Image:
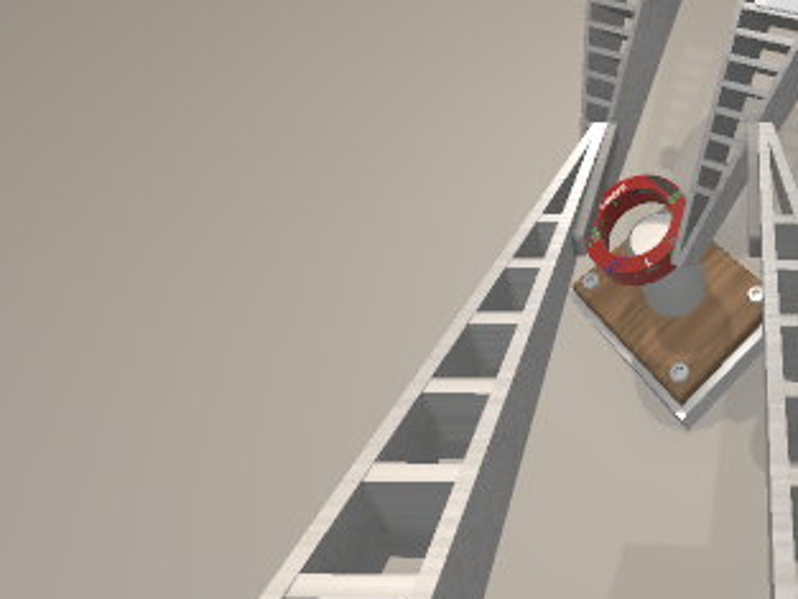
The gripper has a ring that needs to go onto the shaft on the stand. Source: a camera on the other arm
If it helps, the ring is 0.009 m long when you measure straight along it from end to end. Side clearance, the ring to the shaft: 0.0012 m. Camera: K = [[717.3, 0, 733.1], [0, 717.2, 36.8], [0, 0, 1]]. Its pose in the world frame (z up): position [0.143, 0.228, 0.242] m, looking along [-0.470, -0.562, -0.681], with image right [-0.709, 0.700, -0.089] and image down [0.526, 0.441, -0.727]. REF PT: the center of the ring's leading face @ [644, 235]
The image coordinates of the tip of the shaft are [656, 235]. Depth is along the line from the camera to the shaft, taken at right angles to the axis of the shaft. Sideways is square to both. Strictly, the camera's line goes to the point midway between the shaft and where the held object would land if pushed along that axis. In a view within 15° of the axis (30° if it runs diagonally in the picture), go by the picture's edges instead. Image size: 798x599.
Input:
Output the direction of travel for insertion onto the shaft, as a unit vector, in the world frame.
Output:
[0.00, 0.09, -1.00]
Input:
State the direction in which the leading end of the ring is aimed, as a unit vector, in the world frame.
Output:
[-0.13, 0.08, -0.99]
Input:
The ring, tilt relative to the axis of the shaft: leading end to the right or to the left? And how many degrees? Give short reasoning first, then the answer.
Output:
Leading end at [644, 235]
10 mm back along its center line: [633, 219]
If it were straight, that would be at [636, 216]
The difference has a component of 3.9 px to the left
At about 3.33 px/mm, that's 3.9 / 3.33 = 1.2 mm
Its rear end leans asin(1.2 / 10) = 7° that way, so its leading end points to the right
=> 7° right
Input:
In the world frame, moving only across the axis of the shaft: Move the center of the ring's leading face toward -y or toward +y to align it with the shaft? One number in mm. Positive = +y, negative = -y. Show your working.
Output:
Move to the right ≈ 3.7 mm, along [-0.93, 0.37, 0.03]
Move away from the viewer ≈ -0.3 mm, along [-0.38, -0.92, -0.08]
y: 3.7 × 0.37 + -0.3 × -0.92 = 1.6 mm
=> 1.6
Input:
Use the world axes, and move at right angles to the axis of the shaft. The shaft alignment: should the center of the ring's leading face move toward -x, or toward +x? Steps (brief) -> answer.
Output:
Move to the right ≈ 3.7 mm, along [-0.93, 0.37, 0.03]
Move away from the viewer ≈ -0.3 mm, along [-0.38, -0.92, -0.08]
x: 3.7 × -0.93 + -0.3 × -0.38 = -3.3 mm
=> -x
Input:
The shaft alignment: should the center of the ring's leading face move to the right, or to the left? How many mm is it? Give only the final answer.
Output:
3.7 mm right
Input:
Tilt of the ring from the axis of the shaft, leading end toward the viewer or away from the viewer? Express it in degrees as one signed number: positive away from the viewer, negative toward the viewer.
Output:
3
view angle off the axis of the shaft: 38°
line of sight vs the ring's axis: 36°
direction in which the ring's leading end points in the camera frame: [0.24, 0.69, 0.69]
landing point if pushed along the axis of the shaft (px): [645, 239]
